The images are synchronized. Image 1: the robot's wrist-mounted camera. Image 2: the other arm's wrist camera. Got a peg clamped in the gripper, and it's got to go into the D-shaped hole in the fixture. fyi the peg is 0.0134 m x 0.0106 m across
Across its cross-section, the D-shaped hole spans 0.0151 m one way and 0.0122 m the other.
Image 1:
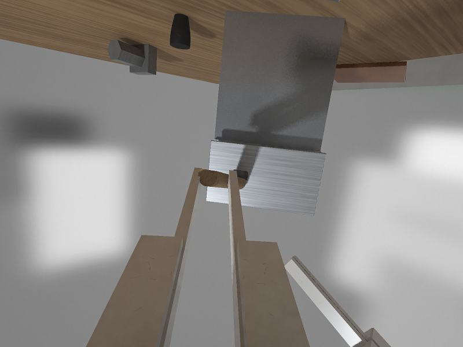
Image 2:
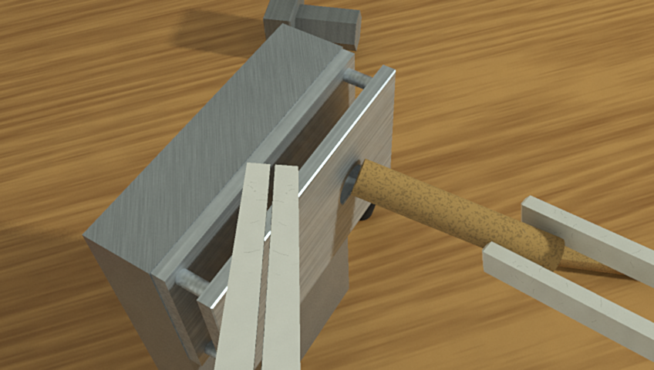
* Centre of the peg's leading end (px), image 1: (238,182)
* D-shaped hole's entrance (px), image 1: (240,175)
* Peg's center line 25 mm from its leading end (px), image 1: (230,180)
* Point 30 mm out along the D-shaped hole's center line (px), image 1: (237,183)
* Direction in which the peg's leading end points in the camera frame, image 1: [0.30, 0.09, 0.95]
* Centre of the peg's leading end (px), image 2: (357,176)
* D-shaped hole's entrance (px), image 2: (351,184)
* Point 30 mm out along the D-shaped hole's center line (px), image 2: (428,220)
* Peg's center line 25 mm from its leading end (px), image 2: (425,203)
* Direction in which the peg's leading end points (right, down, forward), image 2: [-0.93, -0.38, 0.00]
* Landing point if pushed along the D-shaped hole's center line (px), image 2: (351,173)
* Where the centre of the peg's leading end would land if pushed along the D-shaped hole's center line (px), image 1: (239,181)

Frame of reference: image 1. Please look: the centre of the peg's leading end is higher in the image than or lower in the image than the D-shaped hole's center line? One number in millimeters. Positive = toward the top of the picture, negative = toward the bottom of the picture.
-6

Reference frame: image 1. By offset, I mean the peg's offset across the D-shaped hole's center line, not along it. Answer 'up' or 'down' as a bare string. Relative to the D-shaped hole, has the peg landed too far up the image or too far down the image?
down

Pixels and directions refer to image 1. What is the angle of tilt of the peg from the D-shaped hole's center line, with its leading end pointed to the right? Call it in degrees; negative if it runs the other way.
11.7

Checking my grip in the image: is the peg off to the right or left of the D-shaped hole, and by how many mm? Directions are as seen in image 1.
Left, 1 mm

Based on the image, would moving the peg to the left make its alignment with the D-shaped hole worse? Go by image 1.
Yes

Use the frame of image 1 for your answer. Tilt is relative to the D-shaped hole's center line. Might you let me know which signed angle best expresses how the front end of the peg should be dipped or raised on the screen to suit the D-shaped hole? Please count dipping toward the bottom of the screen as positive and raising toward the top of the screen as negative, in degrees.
-16.9°

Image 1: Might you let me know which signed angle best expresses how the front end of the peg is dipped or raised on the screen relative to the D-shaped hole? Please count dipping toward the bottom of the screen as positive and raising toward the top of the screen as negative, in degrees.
+16.9°

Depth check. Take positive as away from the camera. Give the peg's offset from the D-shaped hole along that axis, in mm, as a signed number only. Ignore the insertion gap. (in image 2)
-5

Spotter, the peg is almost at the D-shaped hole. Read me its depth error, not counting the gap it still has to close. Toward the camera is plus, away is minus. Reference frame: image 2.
+5 mm

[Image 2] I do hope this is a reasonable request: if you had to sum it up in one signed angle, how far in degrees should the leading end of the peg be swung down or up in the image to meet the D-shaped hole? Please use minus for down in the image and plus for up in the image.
+2.8°

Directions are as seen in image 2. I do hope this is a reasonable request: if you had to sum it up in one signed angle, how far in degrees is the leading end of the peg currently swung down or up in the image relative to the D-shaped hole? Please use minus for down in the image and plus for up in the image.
-2.8°
